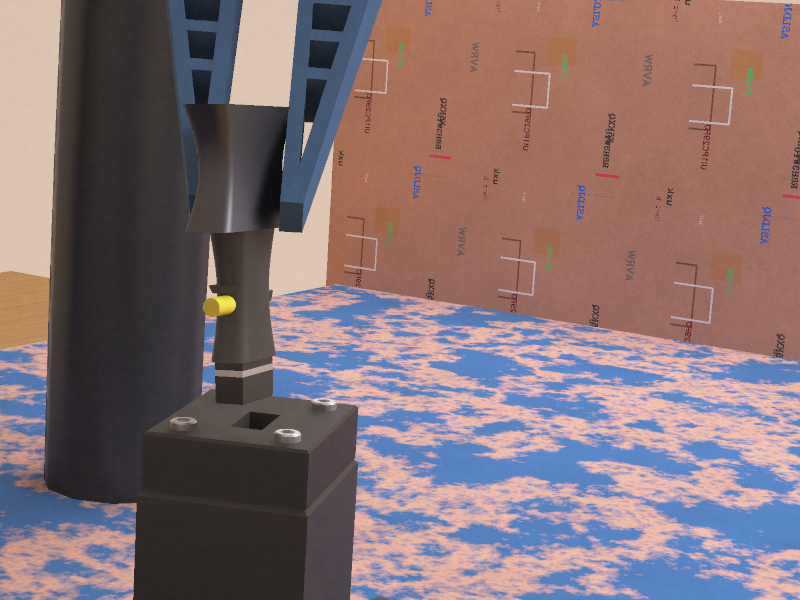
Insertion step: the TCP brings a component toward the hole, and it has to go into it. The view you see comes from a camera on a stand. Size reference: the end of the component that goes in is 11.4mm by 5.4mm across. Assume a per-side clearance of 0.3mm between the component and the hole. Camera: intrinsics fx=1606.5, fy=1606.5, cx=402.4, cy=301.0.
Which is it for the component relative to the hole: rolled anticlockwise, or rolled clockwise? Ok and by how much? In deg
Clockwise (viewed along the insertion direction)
11° clockwise
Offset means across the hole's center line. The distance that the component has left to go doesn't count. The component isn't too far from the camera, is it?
No, it isn't.
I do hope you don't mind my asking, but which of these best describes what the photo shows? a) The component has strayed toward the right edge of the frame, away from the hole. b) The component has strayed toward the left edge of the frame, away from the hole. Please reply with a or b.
b
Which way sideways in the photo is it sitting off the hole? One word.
left
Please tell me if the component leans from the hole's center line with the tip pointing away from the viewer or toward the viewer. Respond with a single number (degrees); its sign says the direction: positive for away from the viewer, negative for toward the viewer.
-5
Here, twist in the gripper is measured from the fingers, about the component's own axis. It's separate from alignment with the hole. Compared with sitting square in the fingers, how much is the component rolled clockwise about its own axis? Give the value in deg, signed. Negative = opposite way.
+25
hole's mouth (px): (255, 420)
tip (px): (244, 399)
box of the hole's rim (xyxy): [229, 411, 280, 430]
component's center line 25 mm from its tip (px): (242, 258)
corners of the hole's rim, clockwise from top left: (229, 426), (249, 411), (280, 415), (261, 430)
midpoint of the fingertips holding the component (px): (246, 214)
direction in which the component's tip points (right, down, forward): [0.00, 1.00, 0.09]
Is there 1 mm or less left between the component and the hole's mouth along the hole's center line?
no
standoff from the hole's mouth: 5.9 mm
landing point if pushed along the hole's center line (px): (243, 431)
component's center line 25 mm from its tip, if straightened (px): (251, 259)
